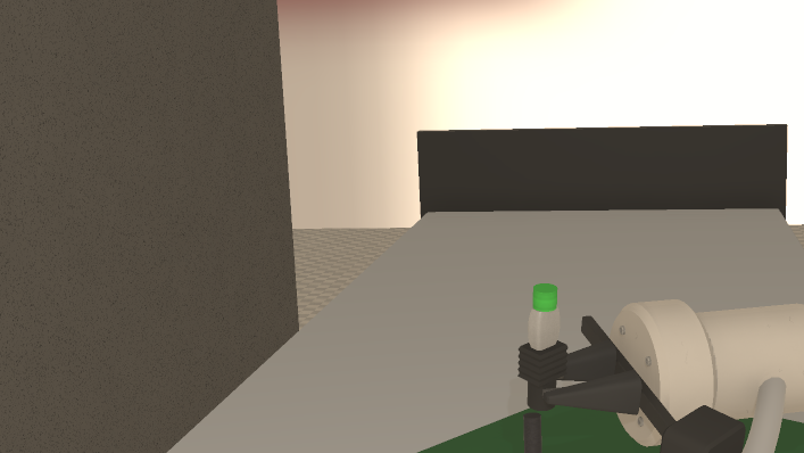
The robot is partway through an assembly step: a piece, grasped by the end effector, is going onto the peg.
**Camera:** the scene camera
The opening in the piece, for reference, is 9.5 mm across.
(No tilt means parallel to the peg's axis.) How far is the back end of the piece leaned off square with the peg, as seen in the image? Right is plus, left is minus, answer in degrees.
2.9°
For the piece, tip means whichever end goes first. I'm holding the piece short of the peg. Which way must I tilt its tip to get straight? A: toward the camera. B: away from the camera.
A
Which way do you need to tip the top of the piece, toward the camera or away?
away
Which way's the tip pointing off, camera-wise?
Away from the camera.
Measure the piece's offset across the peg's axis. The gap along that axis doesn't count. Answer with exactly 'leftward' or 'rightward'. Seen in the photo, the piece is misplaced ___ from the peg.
rightward
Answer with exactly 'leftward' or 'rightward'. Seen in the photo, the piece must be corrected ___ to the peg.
leftward
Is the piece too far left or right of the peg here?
right
